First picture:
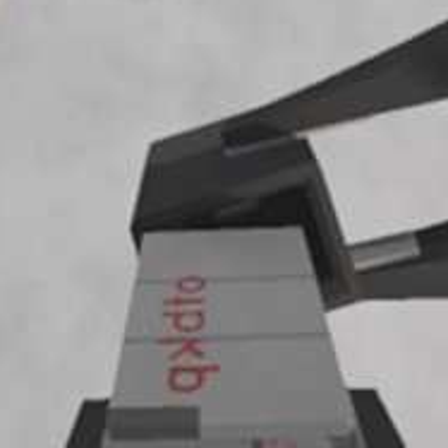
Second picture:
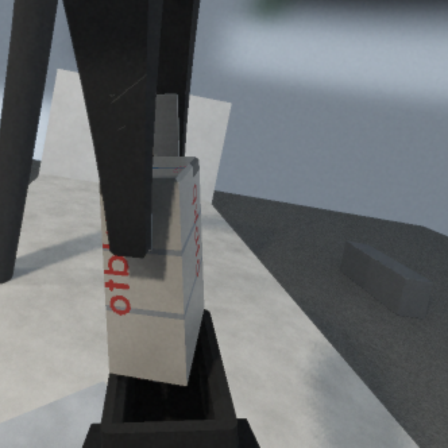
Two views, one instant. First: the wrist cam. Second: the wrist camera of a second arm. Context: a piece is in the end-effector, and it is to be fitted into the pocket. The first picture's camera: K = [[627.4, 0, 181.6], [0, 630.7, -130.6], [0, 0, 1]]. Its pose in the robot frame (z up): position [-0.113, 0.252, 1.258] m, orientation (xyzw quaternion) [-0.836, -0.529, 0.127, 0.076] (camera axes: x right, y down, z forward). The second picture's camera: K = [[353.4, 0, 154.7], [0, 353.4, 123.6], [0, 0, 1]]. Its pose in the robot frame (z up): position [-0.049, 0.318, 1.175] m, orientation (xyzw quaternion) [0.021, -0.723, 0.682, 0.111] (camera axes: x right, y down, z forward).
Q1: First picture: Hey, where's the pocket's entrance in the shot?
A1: x=245, y=260
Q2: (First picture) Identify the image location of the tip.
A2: x=224, y=276
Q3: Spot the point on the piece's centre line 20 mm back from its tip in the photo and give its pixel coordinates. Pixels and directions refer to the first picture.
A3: x=227, y=344
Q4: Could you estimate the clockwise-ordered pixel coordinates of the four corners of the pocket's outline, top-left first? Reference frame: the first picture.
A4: x=152, y=236, x=305, y=186, x=338, y=286, x=183, y=335
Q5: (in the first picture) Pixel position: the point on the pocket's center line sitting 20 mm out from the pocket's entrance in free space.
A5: x=252, y=324
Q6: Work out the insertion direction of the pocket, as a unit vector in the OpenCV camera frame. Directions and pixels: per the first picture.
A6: [0.04, 0.06, 1.00]
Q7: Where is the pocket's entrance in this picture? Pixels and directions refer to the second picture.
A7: x=166, y=357
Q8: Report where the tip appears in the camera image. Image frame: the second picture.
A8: x=163, y=338
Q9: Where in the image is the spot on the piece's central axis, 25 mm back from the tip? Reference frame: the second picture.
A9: x=159, y=253
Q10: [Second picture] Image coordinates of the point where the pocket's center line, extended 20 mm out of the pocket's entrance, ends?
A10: x=163, y=287
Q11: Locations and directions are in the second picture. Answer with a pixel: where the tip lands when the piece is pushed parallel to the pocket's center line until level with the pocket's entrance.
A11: x=163, y=345
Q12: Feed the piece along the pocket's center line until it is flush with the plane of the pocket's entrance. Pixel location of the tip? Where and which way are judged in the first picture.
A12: x=224, y=271
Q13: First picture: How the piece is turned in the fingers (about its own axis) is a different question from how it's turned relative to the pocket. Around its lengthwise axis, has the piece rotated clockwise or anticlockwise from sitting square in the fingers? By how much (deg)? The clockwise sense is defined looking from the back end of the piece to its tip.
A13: 0°
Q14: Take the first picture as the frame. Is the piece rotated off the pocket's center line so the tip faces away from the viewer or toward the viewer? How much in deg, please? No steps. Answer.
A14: 0°
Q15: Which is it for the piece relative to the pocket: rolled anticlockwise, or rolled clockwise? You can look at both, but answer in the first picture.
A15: clockwise
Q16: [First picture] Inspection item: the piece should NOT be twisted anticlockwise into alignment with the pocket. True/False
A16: False
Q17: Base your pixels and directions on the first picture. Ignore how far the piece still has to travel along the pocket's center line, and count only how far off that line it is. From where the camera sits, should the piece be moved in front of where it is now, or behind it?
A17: in front
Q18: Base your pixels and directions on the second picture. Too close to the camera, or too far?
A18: Too far.
